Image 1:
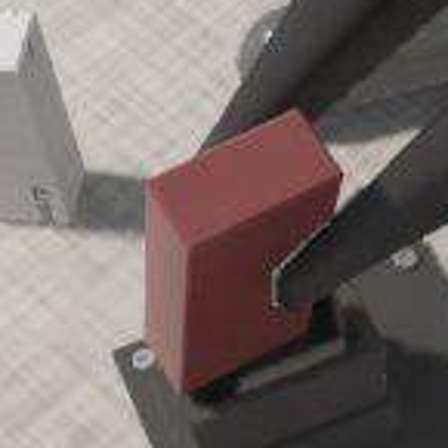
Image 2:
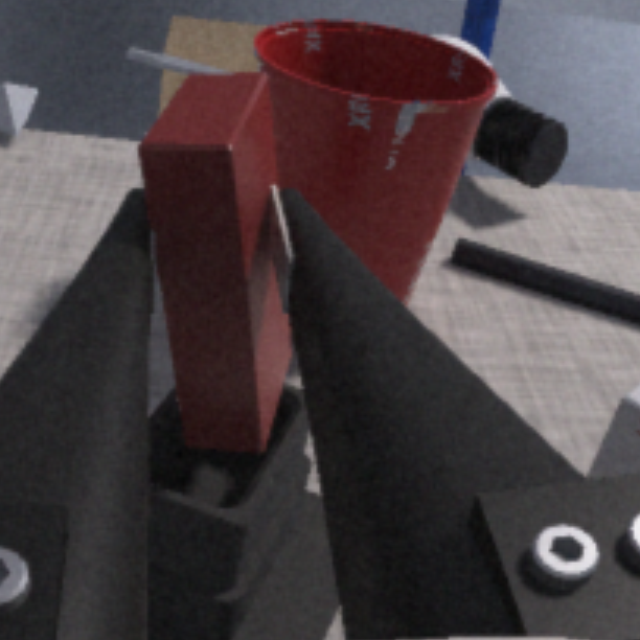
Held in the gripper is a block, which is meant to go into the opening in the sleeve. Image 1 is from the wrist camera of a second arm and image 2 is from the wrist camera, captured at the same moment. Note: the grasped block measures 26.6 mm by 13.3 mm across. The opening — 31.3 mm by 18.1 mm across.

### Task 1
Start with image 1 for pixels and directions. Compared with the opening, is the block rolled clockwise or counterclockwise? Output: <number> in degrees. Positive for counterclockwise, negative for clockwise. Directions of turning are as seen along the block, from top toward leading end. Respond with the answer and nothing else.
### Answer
9
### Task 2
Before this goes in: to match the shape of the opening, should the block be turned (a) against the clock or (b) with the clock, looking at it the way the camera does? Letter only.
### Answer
b
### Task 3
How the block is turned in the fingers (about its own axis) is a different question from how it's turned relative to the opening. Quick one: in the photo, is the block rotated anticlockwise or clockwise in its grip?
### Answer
It's rotated clockwise in its grip.
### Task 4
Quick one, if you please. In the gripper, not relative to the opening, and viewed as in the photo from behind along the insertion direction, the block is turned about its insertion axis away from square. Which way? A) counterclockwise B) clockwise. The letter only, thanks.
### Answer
B
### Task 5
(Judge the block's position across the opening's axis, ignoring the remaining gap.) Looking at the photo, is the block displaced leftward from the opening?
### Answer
Yes
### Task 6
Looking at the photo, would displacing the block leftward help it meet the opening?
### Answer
No
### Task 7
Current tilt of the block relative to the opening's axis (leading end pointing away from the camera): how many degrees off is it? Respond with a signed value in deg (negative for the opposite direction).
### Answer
9
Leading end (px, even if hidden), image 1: (225,335)
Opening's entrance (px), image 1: (264,333)
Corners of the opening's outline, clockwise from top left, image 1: (166,326), (324,265), (363,340), (201,404)
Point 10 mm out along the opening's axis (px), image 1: (258,303)
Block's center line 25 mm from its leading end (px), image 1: (233,272)
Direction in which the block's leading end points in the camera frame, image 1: [-0.12, 0.34, 0.93]
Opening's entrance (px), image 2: (219,432)
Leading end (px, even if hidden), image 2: (241,400)
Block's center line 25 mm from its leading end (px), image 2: (228,283)
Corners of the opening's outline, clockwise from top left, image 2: (207,367), (298,398), (233,508), (130,468)
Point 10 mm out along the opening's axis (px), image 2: (226,387)
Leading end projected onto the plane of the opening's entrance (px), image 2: (239,411)
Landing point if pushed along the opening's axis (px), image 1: (227,342)
